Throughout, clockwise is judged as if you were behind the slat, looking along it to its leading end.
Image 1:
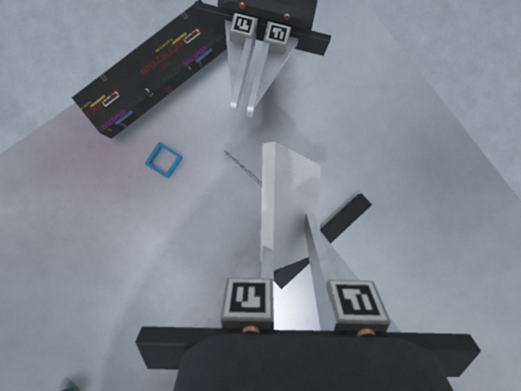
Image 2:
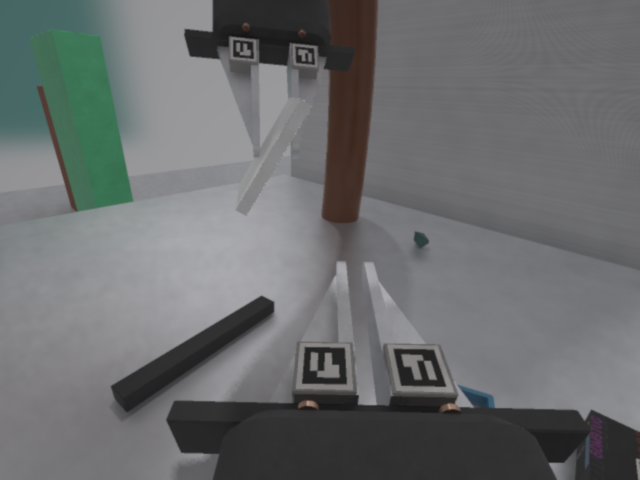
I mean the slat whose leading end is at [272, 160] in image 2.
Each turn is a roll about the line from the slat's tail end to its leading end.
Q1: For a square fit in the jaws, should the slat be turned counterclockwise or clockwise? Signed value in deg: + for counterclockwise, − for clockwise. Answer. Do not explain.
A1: -30
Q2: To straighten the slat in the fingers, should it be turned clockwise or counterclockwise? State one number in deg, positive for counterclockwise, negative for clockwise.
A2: -30
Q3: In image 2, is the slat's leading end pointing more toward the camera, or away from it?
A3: Toward
